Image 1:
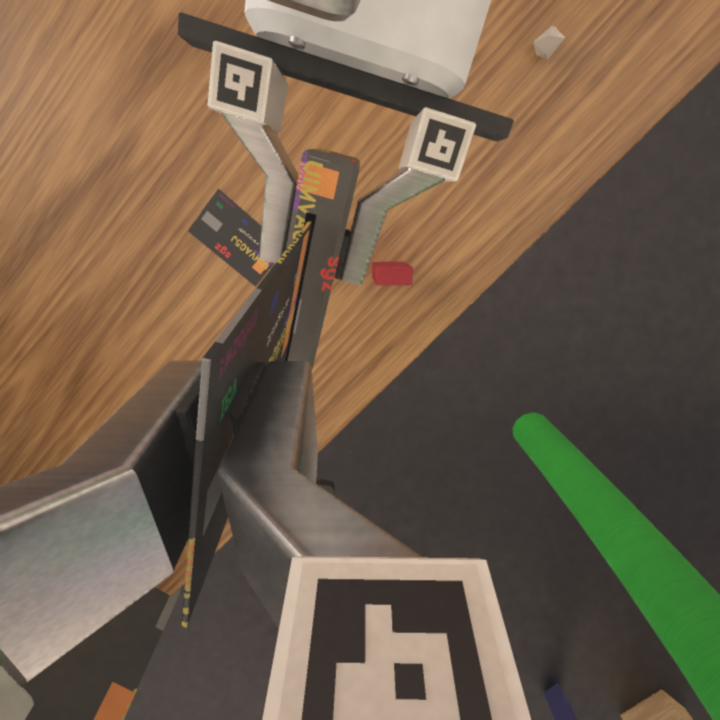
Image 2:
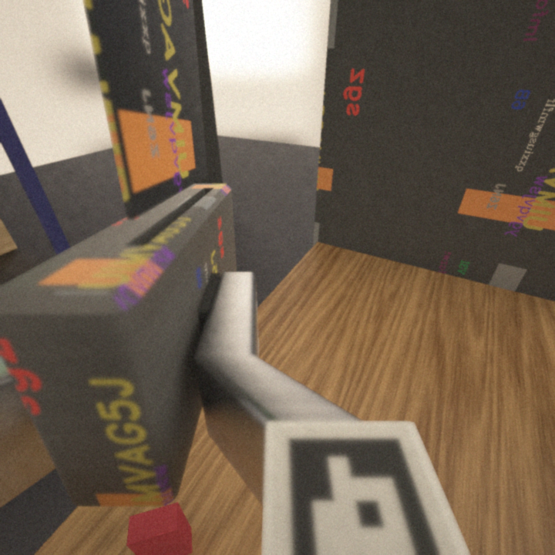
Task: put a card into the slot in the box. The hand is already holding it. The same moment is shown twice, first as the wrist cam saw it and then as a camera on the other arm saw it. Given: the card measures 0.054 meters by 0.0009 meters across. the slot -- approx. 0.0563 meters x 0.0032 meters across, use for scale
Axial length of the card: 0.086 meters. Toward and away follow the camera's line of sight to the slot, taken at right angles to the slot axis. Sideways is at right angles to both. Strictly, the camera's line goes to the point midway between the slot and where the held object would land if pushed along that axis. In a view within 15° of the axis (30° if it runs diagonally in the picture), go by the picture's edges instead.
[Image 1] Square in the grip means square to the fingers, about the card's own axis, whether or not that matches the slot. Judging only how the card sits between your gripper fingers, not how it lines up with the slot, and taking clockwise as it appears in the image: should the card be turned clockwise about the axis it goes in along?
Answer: No

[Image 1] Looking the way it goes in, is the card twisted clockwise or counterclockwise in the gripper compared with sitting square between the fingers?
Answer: It's twisted clockwise in the gripper.
